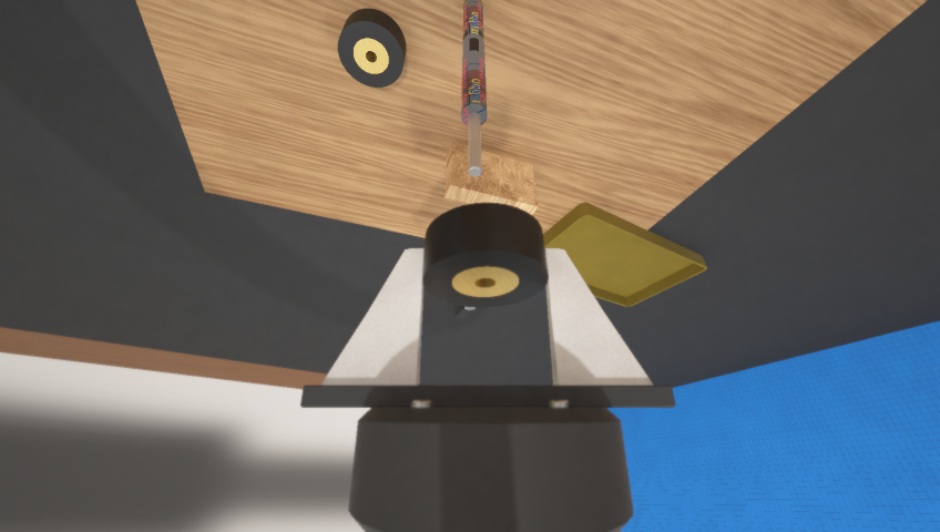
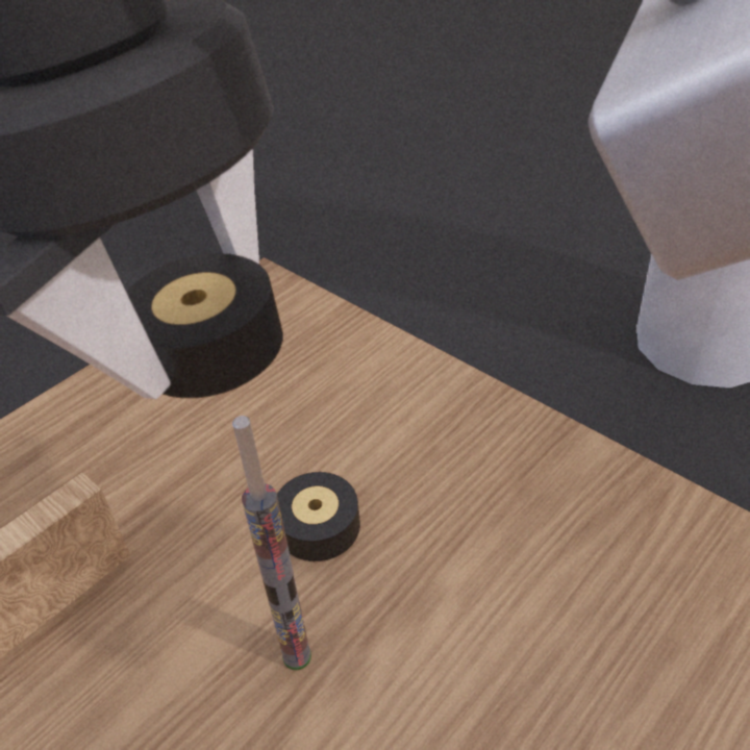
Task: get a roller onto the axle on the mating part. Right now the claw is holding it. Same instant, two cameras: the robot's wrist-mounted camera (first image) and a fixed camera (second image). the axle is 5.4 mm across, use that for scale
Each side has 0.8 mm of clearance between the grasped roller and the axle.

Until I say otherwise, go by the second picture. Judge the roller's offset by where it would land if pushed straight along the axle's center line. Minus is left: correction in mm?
3.4 mm

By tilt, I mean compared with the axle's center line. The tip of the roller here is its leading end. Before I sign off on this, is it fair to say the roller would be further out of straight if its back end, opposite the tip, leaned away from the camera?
Yes

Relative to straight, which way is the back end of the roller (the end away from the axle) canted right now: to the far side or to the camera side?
Far side

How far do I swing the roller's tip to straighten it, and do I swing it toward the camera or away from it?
2°, away from the camera

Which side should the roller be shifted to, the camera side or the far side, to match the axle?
The far side, 0.9 mm.

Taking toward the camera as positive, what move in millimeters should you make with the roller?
-0.9 mm

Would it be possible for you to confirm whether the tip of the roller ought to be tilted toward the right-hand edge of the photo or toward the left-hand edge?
It ought to be tilted toward the left-hand edge.

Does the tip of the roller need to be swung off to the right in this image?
No.

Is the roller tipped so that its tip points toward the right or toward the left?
Its tip points toward the right.
